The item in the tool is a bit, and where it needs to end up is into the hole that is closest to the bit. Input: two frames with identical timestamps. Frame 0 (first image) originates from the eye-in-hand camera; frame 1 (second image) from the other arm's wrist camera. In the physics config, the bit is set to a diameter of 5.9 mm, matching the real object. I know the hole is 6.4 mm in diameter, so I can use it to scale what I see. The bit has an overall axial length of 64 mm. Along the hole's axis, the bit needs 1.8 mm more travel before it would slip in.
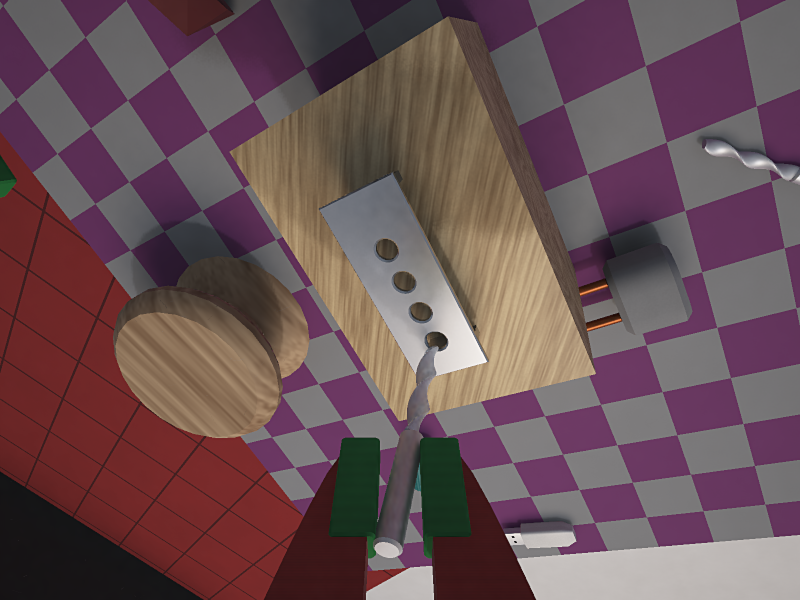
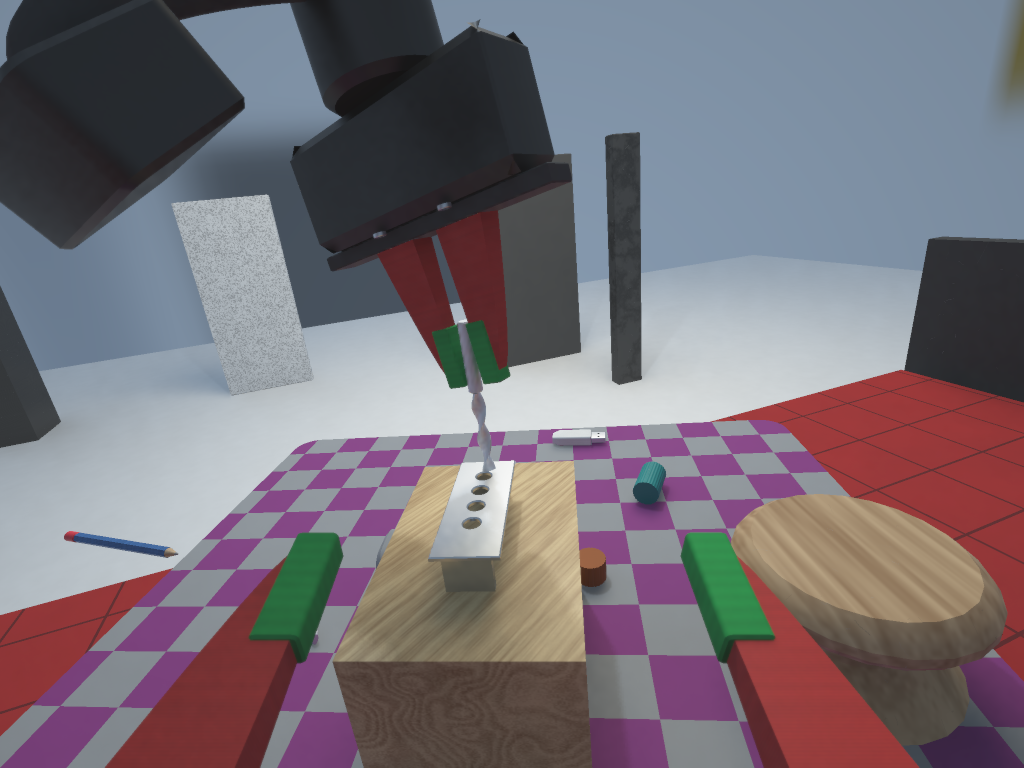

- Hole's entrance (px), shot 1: (436, 341)
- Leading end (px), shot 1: (431, 351)
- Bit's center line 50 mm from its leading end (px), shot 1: (400, 486)
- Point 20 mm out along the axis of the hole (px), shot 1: (424, 382)
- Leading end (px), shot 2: (489, 469)
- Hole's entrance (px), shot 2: (483, 475)
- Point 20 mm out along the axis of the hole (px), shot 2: (478, 433)
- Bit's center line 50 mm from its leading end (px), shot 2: (470, 356)
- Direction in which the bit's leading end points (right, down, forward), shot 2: [0.13, 0.94, 0.33]
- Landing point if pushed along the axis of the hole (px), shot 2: (489, 473)
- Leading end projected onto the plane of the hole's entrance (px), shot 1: (432, 348)
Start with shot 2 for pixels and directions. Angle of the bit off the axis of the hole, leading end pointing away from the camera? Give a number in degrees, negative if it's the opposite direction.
-2
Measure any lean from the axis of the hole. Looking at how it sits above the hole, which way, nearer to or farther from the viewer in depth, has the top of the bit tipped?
Away from the viewer
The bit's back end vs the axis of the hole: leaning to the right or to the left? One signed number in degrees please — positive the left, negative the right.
2
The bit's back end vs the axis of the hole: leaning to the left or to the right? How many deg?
Left, 2°
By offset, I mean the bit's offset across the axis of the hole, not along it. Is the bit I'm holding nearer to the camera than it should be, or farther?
It's farther than it should be.
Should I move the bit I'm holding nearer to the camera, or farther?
I should move it nearer.
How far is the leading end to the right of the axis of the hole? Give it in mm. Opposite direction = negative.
3
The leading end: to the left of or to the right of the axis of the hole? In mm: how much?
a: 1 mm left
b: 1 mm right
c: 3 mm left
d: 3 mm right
d
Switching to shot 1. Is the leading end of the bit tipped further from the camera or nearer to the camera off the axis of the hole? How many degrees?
Further, 1°
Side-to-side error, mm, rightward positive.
-1 mm
